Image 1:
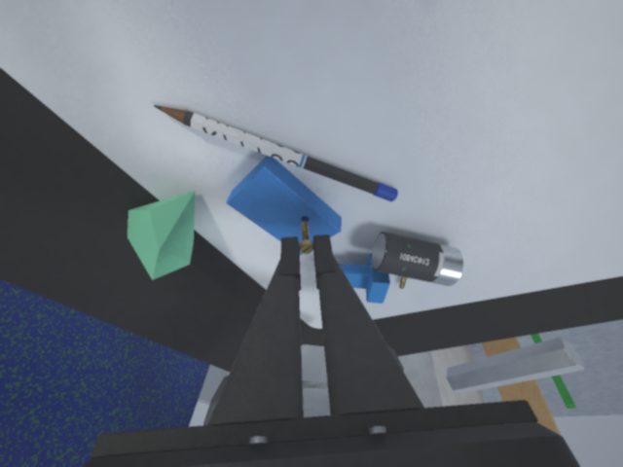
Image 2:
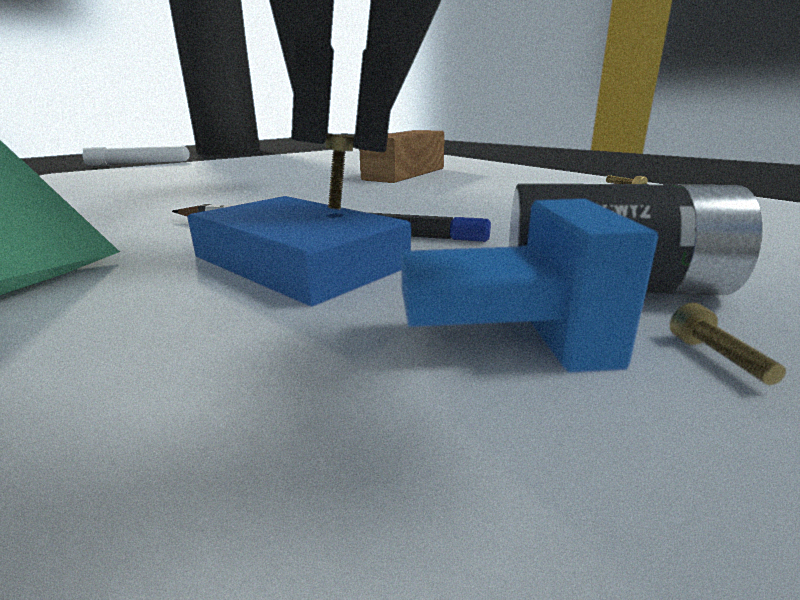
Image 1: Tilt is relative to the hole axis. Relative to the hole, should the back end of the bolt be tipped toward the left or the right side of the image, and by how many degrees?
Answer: Toward the left side, 9 degrees

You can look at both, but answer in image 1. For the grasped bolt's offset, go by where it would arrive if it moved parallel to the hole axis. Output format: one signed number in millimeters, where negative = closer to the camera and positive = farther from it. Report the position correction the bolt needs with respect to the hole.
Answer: -1

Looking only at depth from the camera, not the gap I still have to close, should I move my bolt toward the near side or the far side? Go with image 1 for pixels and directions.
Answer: Toward the near side.

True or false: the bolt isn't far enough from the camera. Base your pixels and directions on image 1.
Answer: False
